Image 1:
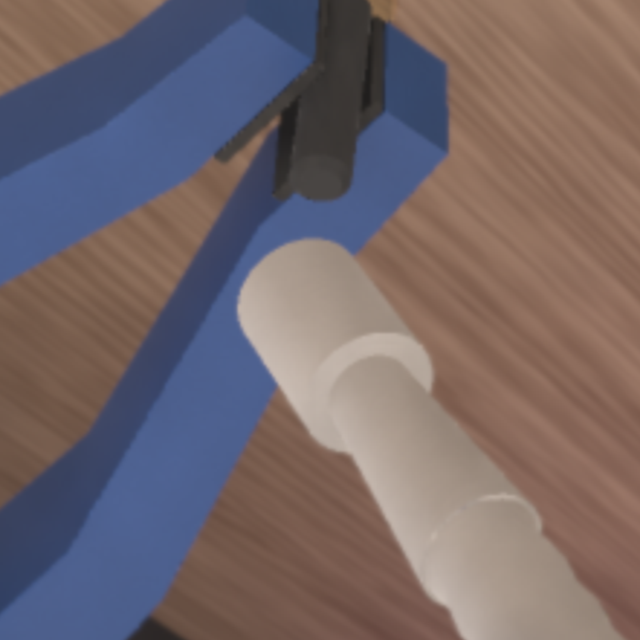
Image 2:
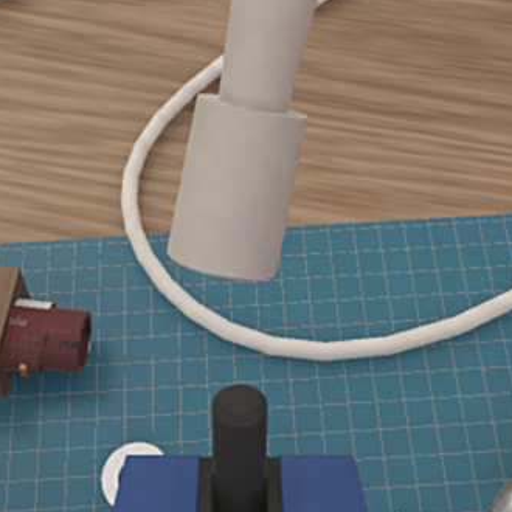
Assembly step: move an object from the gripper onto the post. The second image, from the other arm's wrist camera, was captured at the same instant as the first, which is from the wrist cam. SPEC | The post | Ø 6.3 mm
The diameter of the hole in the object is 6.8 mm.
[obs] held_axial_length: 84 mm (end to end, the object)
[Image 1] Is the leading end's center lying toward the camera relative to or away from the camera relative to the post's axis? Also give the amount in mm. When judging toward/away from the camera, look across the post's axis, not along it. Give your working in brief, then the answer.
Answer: Image 1: leading end at (298, 294), post at (319, 185)
Image 2: leading end at (221, 264), post at (239, 399)
Let g be the gap along the axis, d the offset away from image 1's camera, and s the offset to the right in image 1
s ≈ -0.5 mm
In image 1 it looks 10.2 mm out along the axis: 0.68 g + 0.73 d = 10.2
In image 2 it looks 13.7 mm out along the axis: 0.68 g - 0.61 d + 0.41 s = 13.7
Solving: g = 18.0 mm, d = -2.8 mm
So: toward, 2.8 mm
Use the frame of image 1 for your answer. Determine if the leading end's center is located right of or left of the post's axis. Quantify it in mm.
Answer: left, 0.5 mm
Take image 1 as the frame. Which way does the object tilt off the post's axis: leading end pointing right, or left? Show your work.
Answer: Leading end at (298, 294)
30 mm back along its center line: (427, 475)
If it were straight, that would be at (261, 560)
The difference has a component of 152.6 px right
At about 12.41 px/mm, that's 152.6 / 12.41 = 12.3 mm
Its back end leans asin(12.3 / 30) = 24° that way, so its leading end points left
So: left
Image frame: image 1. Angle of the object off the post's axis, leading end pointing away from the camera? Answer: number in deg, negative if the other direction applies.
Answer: +17
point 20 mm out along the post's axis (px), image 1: (299, 331)
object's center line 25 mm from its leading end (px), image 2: (266, 33)
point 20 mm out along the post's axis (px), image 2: (239, 261)
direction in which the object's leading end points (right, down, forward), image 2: [-0.19, 0.98, 0.04]
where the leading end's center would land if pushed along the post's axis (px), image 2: (222, 385)
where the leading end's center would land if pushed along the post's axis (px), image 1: (317, 164)
